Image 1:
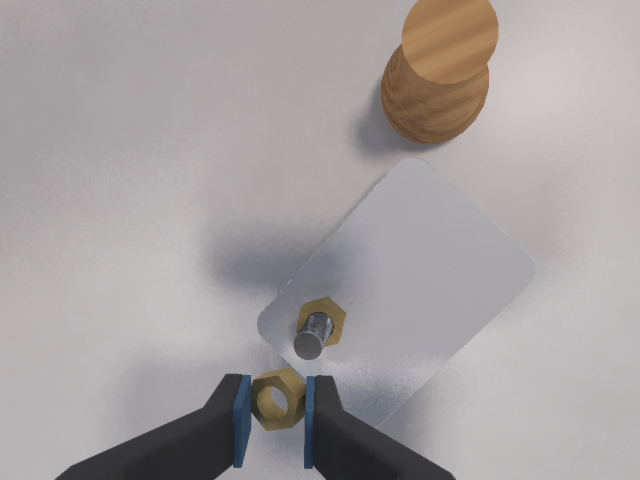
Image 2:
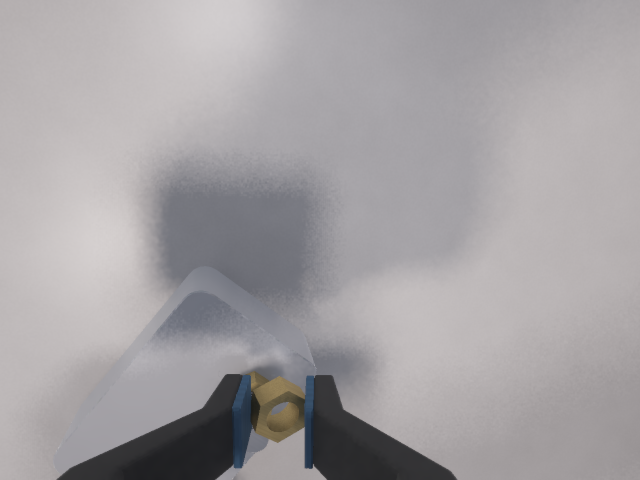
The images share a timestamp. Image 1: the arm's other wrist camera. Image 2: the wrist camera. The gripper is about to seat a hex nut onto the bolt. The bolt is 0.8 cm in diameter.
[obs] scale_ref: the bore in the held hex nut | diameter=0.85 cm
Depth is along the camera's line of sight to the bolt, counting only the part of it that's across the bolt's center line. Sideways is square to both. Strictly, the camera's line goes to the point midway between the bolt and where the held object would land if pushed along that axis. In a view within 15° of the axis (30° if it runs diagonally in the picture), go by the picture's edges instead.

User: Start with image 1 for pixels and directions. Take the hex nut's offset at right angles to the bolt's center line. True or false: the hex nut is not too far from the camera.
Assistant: False

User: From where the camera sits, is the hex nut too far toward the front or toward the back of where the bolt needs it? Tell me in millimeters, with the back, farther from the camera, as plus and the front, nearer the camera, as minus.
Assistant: +13.5 mm

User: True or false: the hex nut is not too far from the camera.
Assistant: False

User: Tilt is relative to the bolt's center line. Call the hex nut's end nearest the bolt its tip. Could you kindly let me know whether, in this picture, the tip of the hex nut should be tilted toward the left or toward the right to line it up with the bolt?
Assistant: The tip should be tilted toward the left.
